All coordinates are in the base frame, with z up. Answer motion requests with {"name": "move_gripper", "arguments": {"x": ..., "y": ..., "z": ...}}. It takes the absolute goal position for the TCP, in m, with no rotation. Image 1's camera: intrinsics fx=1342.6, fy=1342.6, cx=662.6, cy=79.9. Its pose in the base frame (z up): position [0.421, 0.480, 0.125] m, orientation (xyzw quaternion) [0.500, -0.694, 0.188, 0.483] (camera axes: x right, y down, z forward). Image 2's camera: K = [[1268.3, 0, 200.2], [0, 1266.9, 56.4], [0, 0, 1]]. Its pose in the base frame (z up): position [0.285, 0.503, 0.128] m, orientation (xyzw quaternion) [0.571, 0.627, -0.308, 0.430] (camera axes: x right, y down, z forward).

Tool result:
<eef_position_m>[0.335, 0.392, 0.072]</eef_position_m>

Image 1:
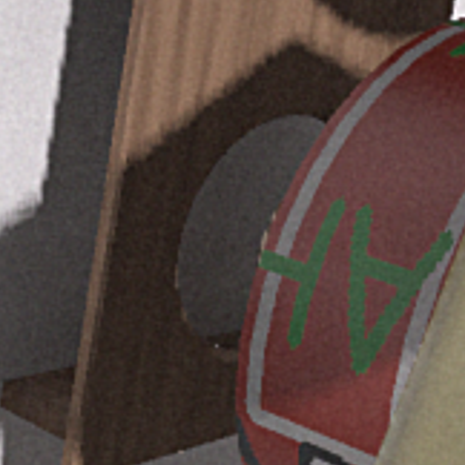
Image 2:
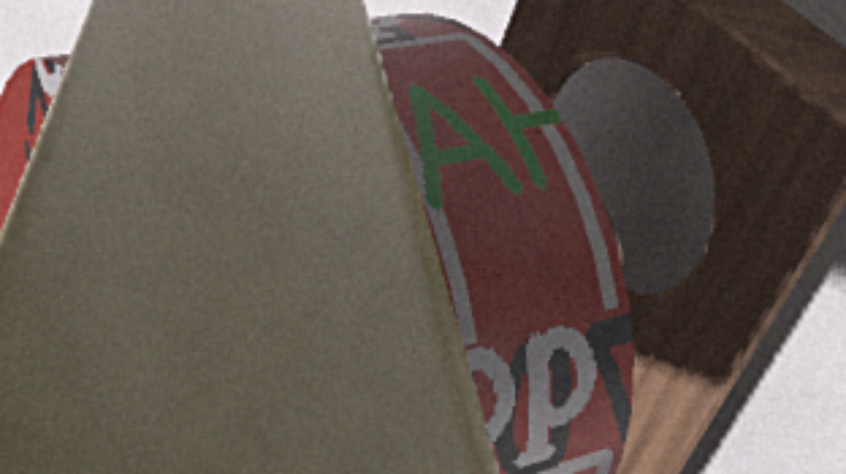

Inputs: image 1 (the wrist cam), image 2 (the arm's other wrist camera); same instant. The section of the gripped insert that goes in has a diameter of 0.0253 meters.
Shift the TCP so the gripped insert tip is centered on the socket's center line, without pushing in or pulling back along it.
{"name": "move_gripper", "arguments": {"x": 0.329, "y": 0.387, "z": 0.072}}
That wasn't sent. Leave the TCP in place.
{"name": "move_gripper", "arguments": {"x": 0.335, "y": 0.392, "z": 0.072}}
